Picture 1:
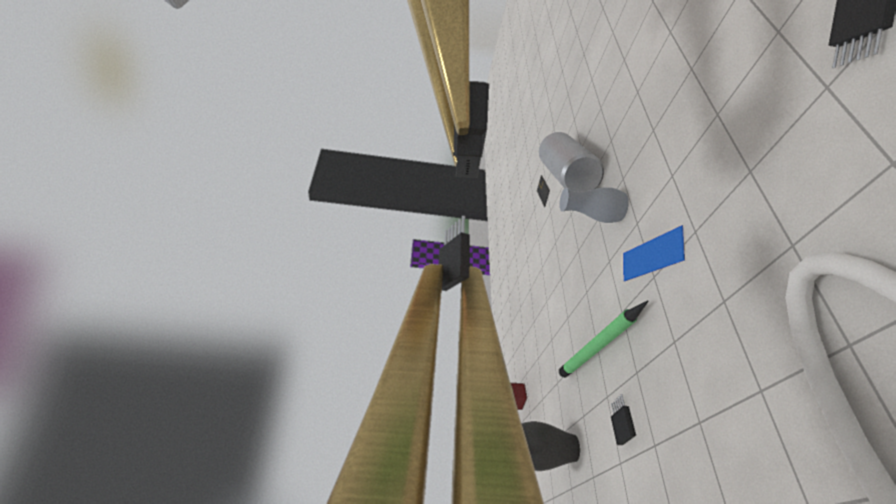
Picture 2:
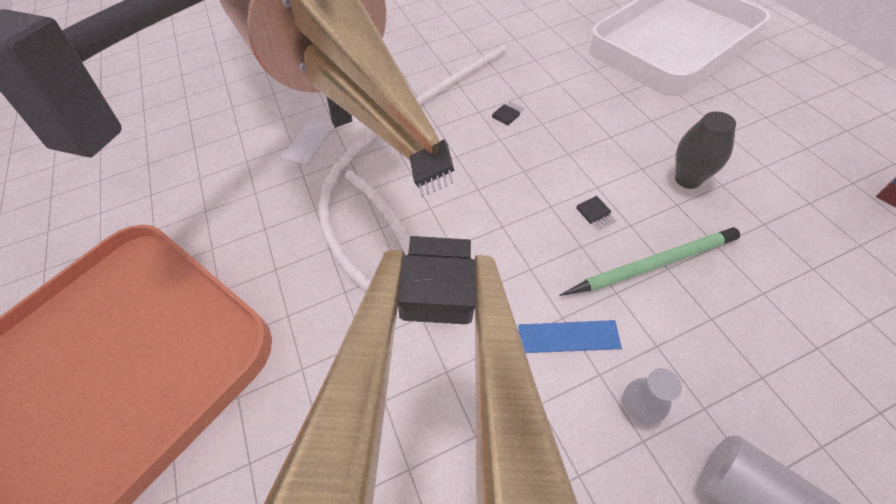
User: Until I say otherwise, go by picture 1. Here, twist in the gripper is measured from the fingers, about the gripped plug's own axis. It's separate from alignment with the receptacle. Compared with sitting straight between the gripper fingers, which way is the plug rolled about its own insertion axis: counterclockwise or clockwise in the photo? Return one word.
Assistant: clockwise

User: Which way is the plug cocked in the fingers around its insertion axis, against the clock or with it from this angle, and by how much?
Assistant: With the clock, 26.8°

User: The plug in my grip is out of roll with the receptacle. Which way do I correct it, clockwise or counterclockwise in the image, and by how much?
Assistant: Counterclockwise, by 27.0°.

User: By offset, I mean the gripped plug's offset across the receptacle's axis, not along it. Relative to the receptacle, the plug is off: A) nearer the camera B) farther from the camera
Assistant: A

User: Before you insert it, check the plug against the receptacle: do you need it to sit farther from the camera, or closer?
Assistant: Farther

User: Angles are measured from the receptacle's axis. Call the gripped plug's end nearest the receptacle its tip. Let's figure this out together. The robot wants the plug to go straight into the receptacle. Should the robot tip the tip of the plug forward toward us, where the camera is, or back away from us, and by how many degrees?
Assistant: Forward toward us, 12.3 degrees.

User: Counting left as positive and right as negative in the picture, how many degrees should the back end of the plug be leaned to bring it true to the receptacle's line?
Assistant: 1.7°

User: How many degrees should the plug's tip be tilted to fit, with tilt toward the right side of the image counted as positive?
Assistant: 1.7°

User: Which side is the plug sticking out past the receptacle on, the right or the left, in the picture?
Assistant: left

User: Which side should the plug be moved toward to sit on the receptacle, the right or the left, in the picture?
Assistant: right

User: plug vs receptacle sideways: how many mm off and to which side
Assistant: 3.7 mm, left
